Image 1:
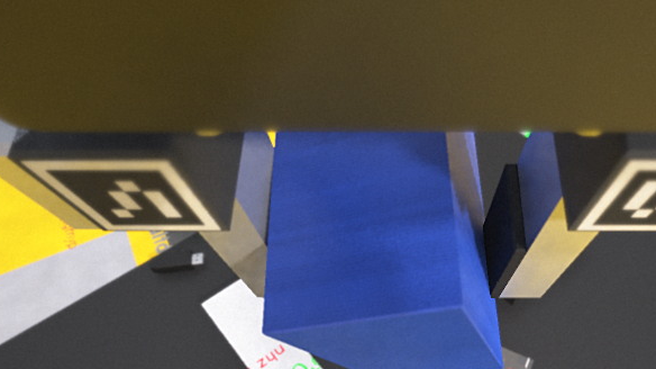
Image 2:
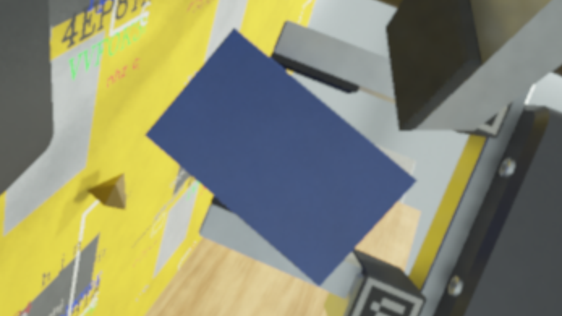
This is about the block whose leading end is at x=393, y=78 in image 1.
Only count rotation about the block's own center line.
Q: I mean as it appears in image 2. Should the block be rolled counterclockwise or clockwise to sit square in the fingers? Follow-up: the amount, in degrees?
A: Counterclockwise, 18°
